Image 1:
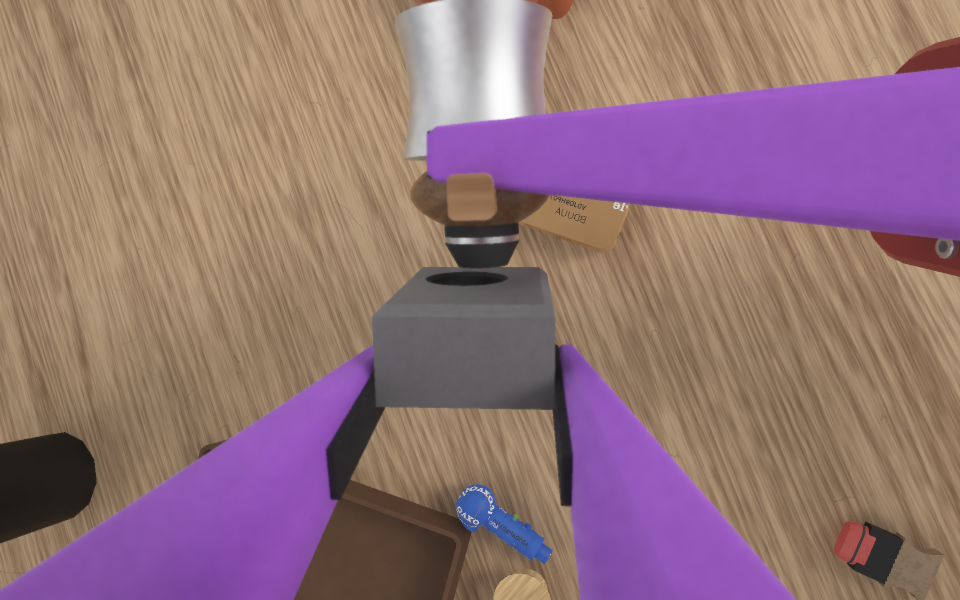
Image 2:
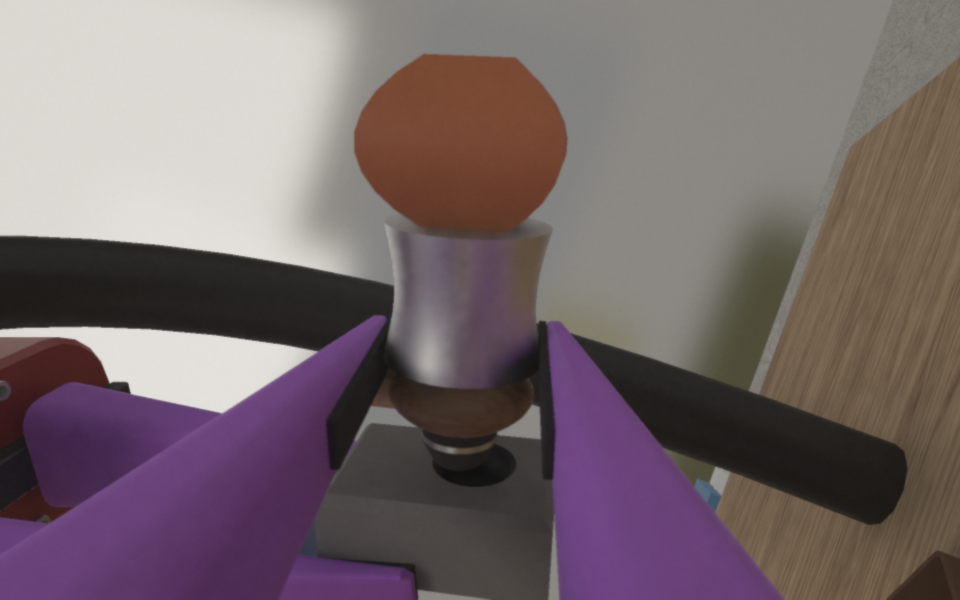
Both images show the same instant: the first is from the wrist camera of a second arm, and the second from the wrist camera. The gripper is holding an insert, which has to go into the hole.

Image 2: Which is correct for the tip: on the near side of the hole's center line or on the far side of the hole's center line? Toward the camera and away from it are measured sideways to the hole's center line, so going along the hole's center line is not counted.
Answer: Near side
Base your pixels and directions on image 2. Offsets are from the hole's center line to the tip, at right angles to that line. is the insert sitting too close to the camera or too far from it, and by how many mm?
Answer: too close to the camera, 2.8 mm
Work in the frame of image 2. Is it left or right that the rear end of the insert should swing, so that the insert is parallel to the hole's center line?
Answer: Left
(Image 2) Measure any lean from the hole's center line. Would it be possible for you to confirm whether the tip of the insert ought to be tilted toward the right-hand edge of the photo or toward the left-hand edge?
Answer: It ought to be tilted toward the right-hand edge.
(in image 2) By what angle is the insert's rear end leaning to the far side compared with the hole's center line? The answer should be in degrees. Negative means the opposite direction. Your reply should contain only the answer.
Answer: 1
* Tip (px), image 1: (483, 265)
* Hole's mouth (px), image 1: (466, 278)
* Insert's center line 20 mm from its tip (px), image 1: (478, 151)
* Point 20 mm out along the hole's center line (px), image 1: (465, 168)
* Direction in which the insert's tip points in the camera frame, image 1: [0.04, 0.98, 0.18]
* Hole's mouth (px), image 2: (474, 462)
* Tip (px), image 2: (458, 456)
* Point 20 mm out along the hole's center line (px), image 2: (476, 361)
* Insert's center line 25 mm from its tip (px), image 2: (464, 323)
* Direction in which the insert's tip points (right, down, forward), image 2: [-0.05, 0.96, 0.28]
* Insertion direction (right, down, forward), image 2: [-0.02, 0.95, 0.31]
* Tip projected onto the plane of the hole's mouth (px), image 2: (458, 470)
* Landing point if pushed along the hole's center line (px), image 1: (483, 280)
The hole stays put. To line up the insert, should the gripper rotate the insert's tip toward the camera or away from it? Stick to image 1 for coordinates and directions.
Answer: Rotate the tip 2° away from the camera.
